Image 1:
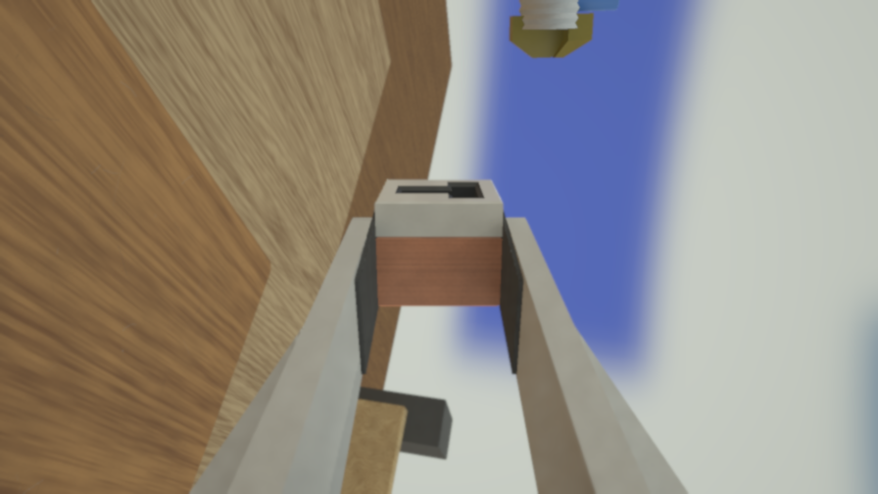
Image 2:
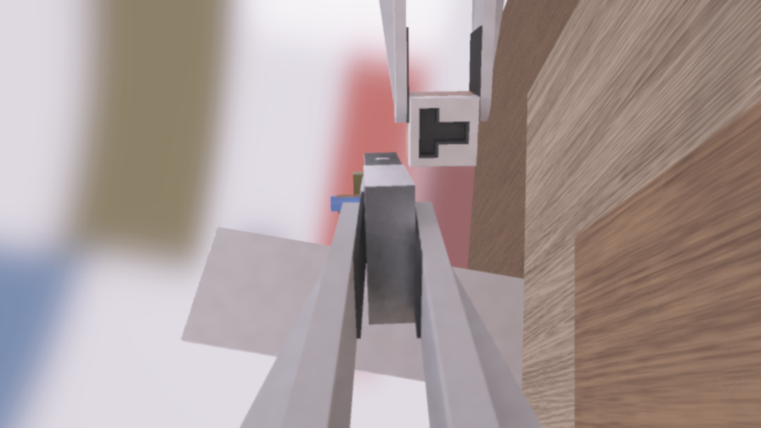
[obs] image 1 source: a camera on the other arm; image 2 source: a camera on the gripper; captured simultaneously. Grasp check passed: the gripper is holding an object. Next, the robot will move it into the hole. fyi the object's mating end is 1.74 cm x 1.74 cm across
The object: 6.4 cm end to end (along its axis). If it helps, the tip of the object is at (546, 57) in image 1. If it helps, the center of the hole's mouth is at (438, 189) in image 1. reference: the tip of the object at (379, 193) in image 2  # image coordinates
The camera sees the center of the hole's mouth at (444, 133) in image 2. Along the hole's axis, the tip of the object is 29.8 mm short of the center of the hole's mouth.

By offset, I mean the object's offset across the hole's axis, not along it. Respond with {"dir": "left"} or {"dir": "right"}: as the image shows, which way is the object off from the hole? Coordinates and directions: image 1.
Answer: {"dir": "right"}

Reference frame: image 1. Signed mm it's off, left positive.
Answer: -24.6 mm

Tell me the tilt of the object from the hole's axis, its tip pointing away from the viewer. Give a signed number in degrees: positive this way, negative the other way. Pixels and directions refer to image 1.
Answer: 5

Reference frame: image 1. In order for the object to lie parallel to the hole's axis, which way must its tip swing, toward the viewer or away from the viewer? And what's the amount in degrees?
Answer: Toward, 5°

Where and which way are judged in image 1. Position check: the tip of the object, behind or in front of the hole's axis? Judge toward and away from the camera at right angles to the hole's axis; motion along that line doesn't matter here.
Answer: Behind

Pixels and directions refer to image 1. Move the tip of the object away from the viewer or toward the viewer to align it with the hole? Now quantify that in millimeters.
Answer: Toward, 17.2 mm

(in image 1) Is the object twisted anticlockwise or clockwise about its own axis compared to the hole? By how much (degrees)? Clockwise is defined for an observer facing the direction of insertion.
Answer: 0°

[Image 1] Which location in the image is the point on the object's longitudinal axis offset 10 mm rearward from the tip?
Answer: (547, 12)

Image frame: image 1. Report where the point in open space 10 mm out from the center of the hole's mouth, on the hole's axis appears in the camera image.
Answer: (438, 146)

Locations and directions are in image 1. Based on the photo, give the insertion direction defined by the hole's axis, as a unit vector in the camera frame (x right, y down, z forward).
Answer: [0.00, 0.96, 0.29]

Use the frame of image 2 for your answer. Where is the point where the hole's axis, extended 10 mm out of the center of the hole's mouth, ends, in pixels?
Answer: (447, 138)

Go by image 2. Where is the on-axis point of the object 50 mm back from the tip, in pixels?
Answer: (387, 238)

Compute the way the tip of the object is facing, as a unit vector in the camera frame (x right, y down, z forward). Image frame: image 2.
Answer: [-0.04, -0.26, 0.96]

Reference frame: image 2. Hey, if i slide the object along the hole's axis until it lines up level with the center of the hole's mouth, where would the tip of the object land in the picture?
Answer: (378, 170)

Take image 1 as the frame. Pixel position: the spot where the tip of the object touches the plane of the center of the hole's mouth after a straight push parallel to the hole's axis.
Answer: (539, 178)

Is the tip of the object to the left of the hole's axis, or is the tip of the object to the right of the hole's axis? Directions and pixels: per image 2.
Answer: Left

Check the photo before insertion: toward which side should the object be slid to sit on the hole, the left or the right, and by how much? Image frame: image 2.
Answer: The right, 25.9 mm
